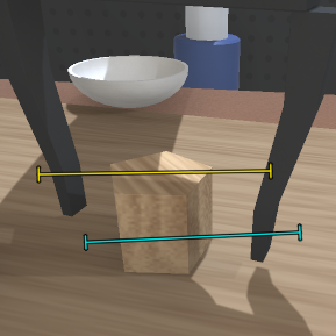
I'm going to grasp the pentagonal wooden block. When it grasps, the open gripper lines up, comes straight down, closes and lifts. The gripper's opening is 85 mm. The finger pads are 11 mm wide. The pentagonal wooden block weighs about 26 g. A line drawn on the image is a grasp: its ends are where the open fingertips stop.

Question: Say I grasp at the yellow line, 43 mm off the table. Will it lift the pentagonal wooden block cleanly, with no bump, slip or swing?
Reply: No.
